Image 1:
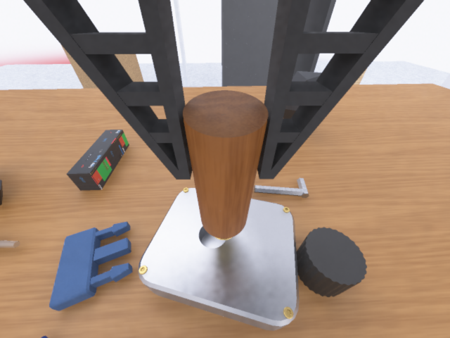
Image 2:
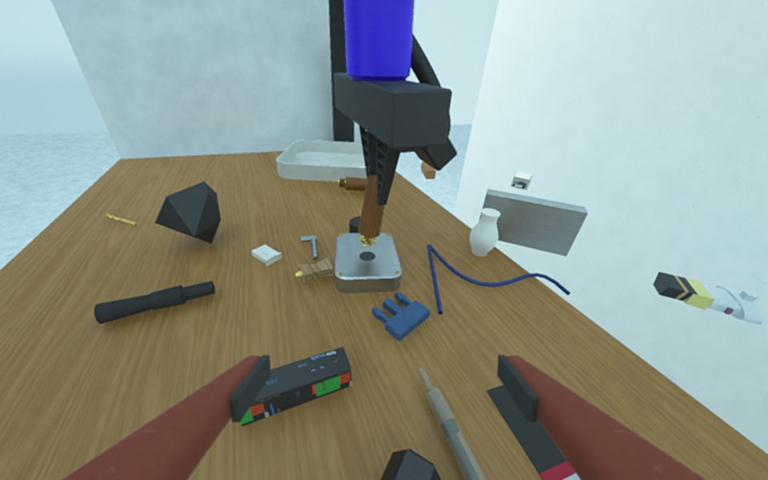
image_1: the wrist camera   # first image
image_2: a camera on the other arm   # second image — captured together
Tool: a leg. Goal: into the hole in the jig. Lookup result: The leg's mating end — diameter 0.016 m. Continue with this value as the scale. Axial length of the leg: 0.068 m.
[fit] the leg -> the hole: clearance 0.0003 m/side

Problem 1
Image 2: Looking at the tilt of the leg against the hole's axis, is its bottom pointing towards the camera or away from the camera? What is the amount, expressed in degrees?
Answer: Towards, 3°

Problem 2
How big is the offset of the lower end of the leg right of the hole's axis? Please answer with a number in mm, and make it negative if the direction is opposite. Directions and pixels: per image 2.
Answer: -1

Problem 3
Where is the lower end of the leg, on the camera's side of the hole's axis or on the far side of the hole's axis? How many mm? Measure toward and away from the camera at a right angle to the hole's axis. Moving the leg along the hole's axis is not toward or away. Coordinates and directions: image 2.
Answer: Far side, 7 mm

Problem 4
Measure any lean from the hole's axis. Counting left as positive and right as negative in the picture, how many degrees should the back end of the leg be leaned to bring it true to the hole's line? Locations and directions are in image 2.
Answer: 7°
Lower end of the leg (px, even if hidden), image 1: (223, 225)
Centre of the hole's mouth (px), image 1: (212, 233)
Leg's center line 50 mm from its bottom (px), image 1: (224, 162)
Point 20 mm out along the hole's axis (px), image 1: (211, 214)
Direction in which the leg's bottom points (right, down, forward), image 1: [-0.01, 0.64, 0.76]
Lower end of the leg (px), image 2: (367, 242)
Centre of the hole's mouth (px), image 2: (367, 256)
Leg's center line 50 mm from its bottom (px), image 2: (375, 197)
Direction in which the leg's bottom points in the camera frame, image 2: [-0.18, 0.86, 0.48]
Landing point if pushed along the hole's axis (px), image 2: (366, 252)
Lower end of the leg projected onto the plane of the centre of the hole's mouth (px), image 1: (223, 236)
